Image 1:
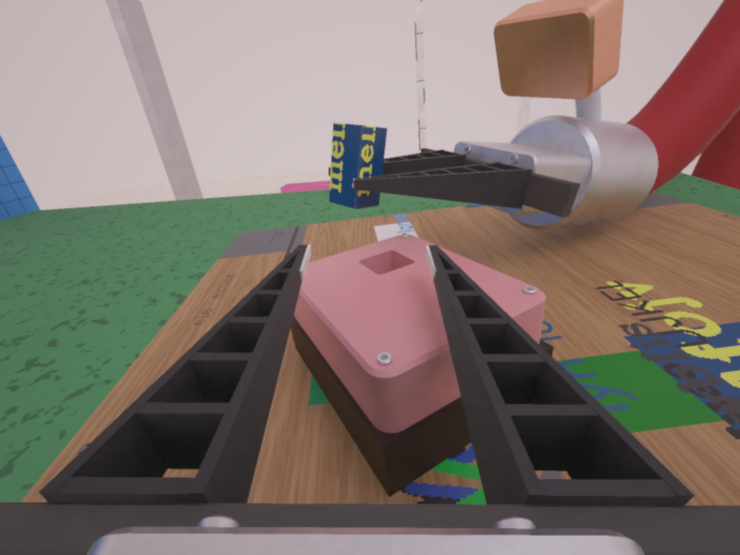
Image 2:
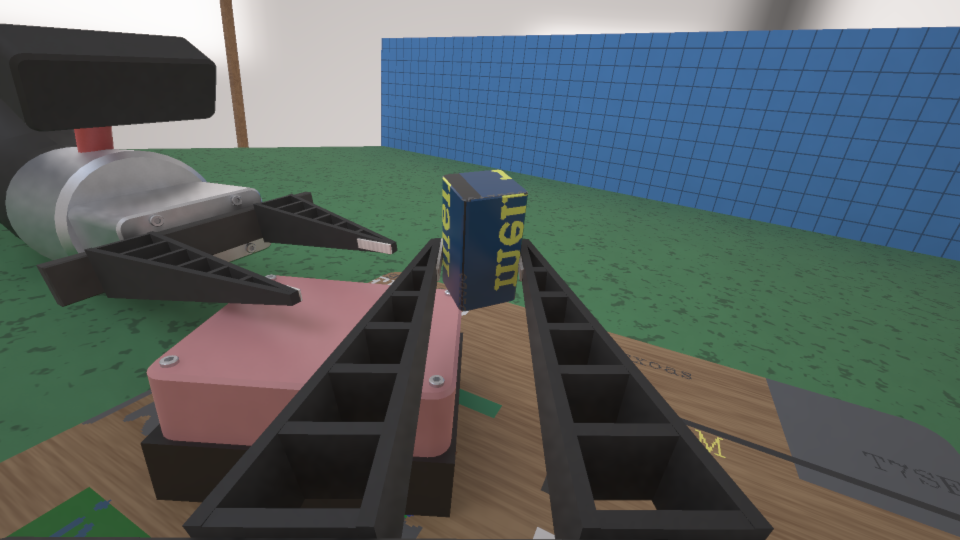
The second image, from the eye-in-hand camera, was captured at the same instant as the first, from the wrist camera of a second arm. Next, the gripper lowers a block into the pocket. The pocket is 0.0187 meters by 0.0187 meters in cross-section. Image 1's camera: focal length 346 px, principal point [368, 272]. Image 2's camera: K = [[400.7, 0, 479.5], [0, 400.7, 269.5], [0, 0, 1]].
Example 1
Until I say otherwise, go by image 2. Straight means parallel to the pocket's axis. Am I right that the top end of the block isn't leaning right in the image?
Yes
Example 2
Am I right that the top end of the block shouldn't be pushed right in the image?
No
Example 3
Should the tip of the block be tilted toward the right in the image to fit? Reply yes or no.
no
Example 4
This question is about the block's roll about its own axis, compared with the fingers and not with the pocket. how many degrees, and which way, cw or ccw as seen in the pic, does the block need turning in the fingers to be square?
23° cw
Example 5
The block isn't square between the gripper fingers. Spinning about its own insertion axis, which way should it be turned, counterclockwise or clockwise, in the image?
clockwise
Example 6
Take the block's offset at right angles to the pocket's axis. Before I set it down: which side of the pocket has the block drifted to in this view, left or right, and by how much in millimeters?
Right, 28 millimeters
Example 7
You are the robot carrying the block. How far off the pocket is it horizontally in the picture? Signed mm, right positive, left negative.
+28 mm
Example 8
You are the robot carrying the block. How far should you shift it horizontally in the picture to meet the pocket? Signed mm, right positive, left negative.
-28 mm
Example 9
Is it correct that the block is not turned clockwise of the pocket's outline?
Yes
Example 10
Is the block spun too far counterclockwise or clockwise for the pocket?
Counterclockwise
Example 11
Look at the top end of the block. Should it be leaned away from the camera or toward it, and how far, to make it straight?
Away from the camera, 12 degrees
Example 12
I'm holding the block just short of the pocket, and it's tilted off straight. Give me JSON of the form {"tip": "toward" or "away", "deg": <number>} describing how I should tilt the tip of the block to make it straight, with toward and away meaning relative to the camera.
{"tip": "toward", "deg": 12}
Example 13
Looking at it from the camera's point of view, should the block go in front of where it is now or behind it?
behind
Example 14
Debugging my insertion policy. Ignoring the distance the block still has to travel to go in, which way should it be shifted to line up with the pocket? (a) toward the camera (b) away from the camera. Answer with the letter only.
b
